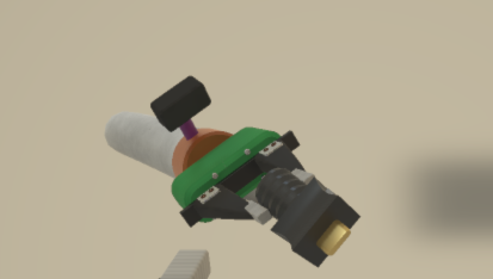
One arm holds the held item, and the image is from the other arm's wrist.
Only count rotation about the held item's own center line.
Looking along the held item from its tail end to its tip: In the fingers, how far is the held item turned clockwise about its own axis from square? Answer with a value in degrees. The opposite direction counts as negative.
18.8
